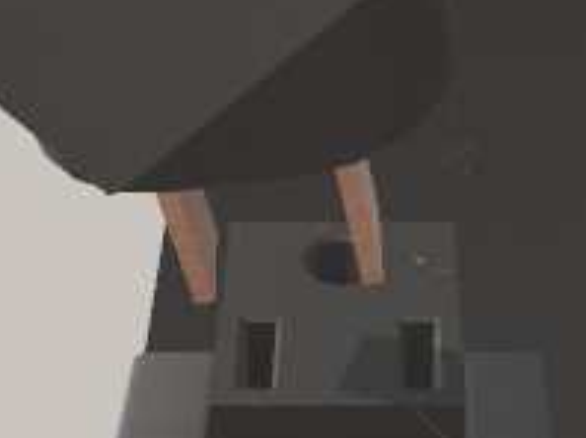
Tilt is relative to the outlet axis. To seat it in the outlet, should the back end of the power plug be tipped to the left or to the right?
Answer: right

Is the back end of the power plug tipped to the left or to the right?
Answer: left

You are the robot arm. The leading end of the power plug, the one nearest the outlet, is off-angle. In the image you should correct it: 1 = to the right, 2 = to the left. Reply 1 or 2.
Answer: 2

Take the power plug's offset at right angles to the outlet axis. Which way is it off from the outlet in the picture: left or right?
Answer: Left

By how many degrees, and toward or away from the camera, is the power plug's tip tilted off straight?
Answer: 15 degrees, away from the camera.

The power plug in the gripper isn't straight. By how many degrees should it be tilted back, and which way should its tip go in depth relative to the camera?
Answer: 15°, tip toward the camera

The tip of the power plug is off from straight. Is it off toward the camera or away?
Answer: away
